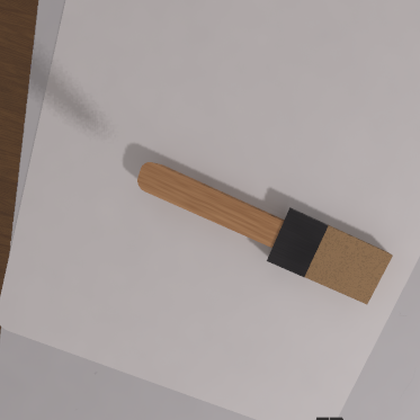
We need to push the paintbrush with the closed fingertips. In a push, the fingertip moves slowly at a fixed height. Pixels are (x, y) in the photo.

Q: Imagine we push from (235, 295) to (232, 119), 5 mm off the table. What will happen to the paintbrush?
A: It slides, and turns clockwise by about 35° (seen from above).
